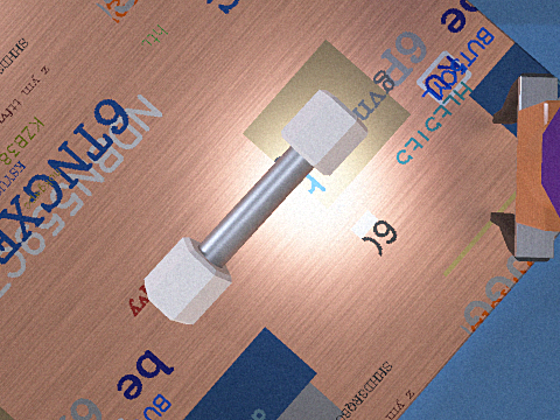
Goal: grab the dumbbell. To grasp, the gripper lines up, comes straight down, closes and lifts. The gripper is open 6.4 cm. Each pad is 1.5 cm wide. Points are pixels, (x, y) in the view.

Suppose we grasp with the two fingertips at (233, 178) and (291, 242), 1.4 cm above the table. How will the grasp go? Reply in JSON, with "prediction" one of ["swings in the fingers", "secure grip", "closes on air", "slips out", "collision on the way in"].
{"prediction": "secure grip"}
